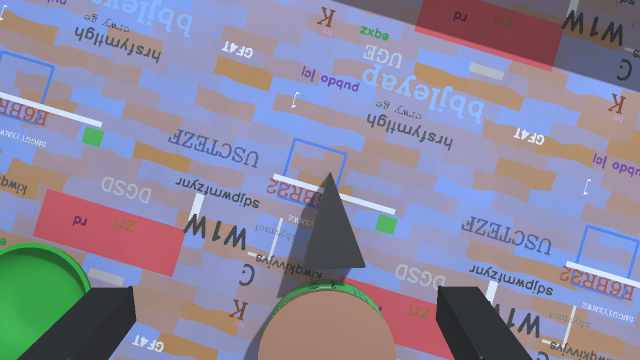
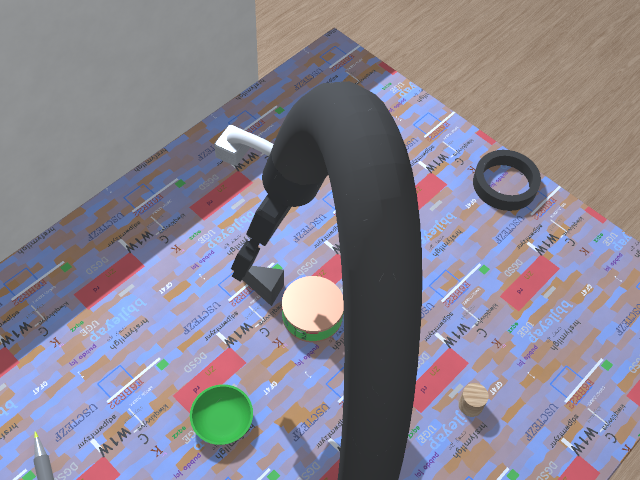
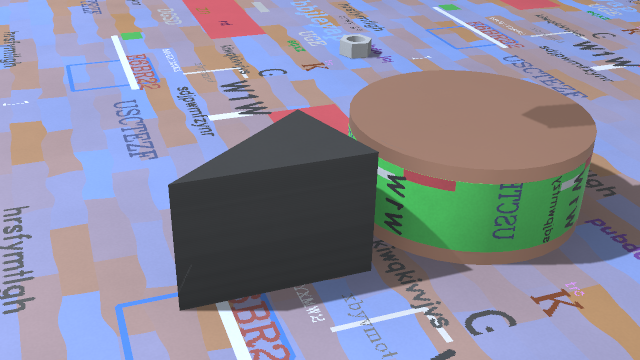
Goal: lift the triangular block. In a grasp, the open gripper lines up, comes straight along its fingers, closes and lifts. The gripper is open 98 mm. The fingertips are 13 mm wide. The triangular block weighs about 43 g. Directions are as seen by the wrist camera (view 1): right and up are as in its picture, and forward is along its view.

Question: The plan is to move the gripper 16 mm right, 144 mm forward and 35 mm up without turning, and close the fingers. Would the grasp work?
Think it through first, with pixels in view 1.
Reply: Open fingertips: [253, 187] and [402, 187]
Their height above the table: 17 mm
Way in: clear.
The fingers overlap it by 28 mm from their tips.
Width at the pads: 14 mm
Once gripped, the pads press on it about 20° from head-on.
Weight: about 43 g
Center of mass: [331, 232]
The pads can hold that.
Answer: Yes

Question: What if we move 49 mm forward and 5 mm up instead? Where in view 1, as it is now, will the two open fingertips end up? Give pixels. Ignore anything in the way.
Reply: [183, 259] and [406, 259]
